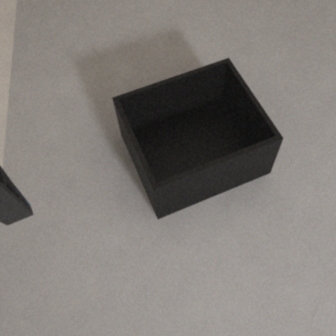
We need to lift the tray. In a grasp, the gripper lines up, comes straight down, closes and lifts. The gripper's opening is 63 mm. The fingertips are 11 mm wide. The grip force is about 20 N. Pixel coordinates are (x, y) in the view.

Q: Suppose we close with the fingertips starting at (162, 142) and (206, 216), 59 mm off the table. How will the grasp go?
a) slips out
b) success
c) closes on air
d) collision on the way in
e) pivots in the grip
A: c
